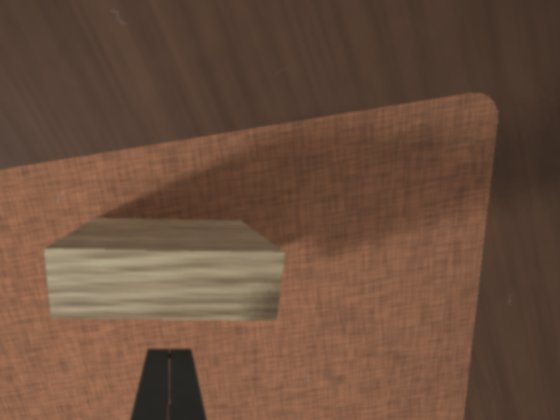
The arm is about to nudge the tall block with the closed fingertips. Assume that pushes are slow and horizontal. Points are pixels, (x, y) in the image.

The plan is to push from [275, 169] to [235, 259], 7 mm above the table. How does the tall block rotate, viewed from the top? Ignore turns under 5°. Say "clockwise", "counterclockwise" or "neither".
clockwise
